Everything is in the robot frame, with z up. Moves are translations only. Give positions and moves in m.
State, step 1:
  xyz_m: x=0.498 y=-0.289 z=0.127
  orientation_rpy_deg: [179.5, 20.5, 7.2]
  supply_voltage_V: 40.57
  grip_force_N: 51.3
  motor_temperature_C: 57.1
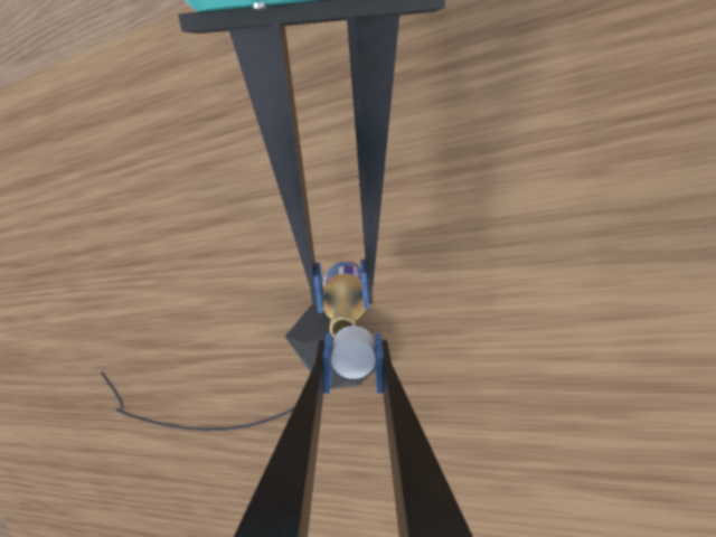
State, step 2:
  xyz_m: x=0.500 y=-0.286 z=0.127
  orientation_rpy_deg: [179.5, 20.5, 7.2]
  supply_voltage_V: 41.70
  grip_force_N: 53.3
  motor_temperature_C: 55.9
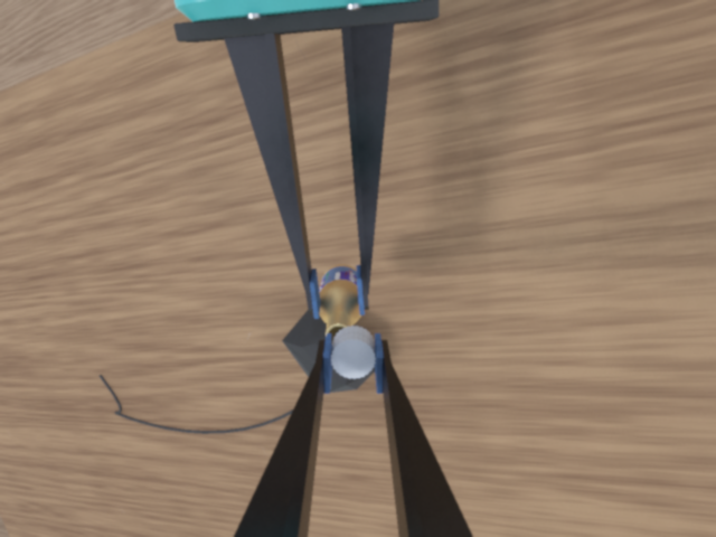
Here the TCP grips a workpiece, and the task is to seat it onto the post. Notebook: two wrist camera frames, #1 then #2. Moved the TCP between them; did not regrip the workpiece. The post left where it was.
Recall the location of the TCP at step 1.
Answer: x=0.498 y=-0.289 z=0.127
